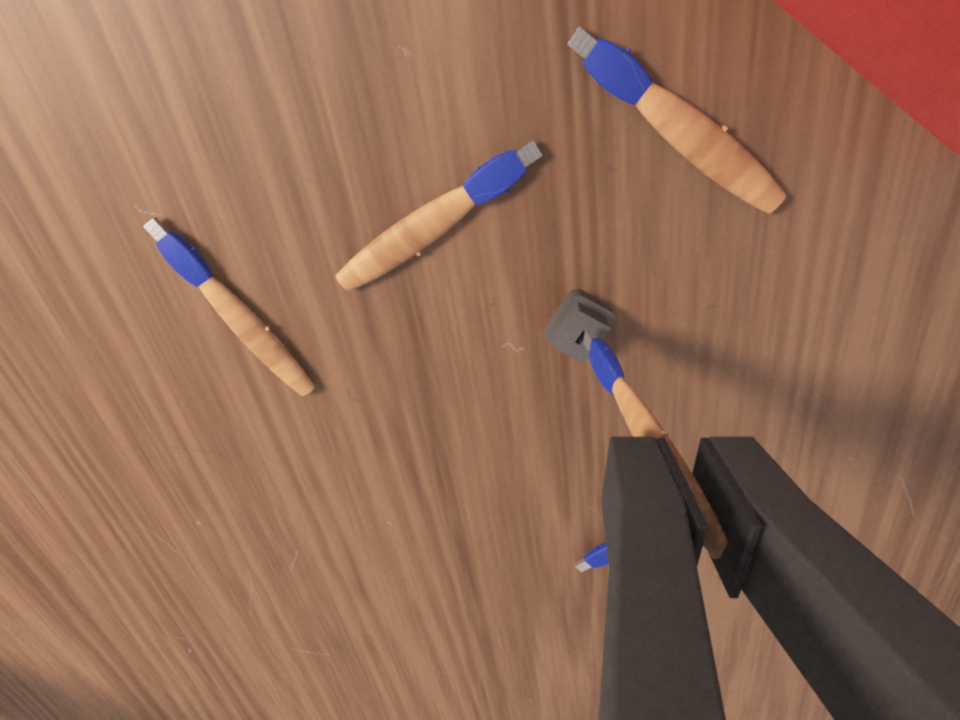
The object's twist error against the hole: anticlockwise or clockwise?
The twist error is anticlockwise.

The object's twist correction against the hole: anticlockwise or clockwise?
The twist correction is clockwise.

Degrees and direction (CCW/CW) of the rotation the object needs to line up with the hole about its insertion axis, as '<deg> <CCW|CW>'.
29 CW

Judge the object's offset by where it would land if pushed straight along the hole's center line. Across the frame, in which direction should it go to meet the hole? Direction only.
left

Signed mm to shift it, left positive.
1 mm

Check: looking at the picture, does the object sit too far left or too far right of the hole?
Too far right

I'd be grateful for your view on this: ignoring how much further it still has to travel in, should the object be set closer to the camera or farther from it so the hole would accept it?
farther

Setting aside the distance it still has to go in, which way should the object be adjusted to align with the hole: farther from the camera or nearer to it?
Farther

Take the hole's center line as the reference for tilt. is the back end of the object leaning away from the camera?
yes

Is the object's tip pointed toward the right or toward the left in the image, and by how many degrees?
Toward the left, 13°

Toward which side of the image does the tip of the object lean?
Left

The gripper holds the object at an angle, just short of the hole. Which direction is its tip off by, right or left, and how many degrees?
Left, 13 degrees
